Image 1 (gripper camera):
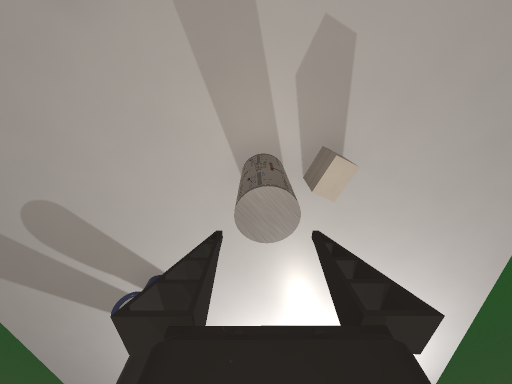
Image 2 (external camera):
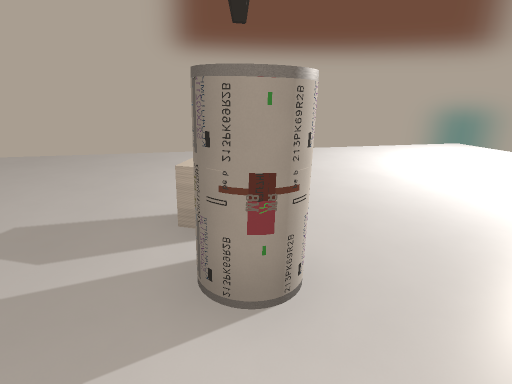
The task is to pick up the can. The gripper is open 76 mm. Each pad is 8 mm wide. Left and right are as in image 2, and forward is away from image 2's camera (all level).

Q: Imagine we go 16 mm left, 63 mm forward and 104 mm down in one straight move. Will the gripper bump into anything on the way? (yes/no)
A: yes
